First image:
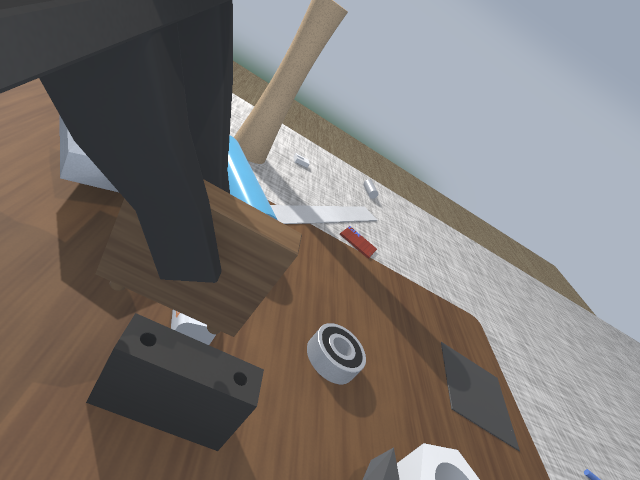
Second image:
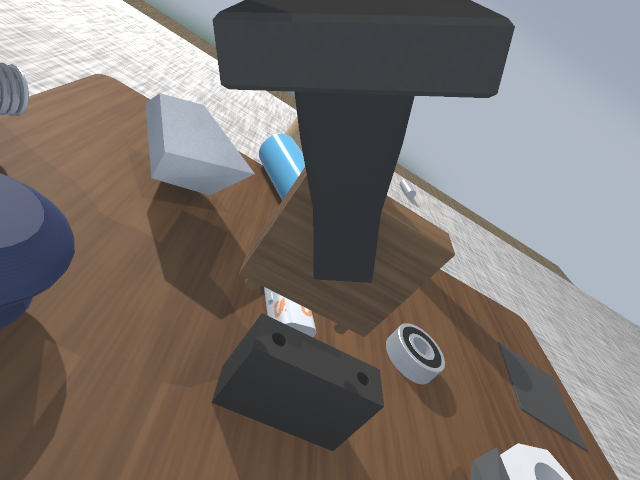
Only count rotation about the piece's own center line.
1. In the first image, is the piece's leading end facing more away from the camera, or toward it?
Away
